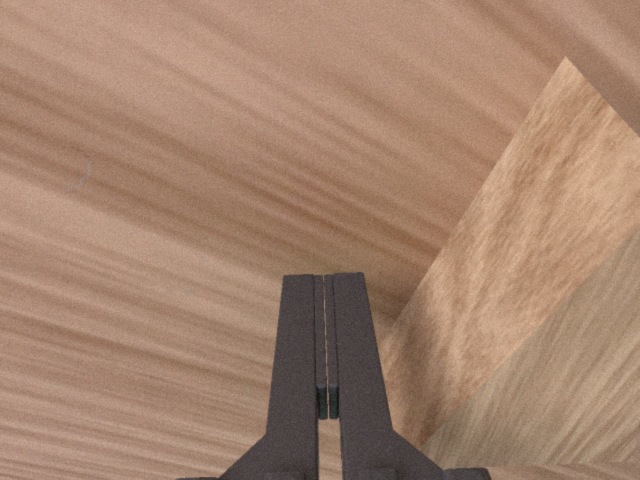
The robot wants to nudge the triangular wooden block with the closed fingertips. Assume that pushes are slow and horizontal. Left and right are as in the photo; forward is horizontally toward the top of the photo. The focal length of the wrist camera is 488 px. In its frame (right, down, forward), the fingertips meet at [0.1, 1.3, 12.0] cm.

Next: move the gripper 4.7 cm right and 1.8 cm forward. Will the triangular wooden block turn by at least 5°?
Yes

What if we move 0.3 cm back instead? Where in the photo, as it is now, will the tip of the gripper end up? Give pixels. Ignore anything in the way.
[324, 301]

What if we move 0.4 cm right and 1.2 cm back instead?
[340, 321]
